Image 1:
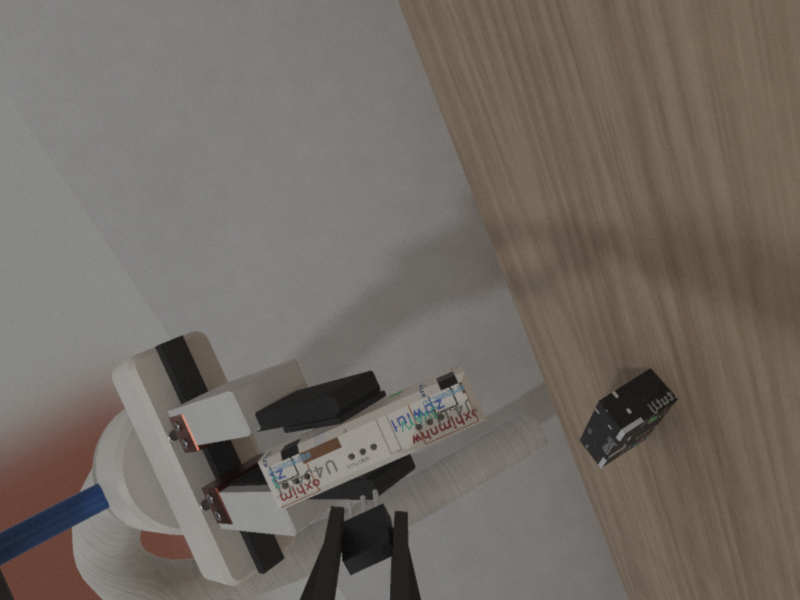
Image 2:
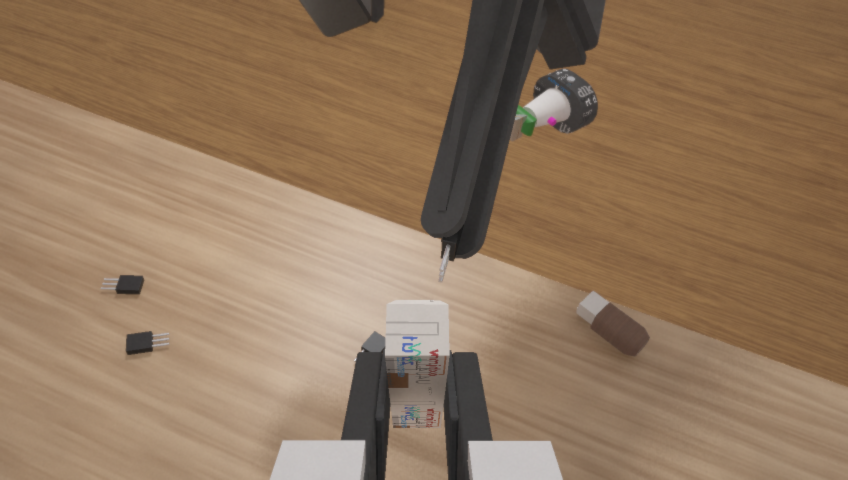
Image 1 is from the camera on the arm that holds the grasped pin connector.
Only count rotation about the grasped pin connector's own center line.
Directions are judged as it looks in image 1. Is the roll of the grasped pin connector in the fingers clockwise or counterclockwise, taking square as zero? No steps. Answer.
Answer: Counterclockwise
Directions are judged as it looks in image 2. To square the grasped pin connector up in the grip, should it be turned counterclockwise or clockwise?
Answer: Counterclockwise
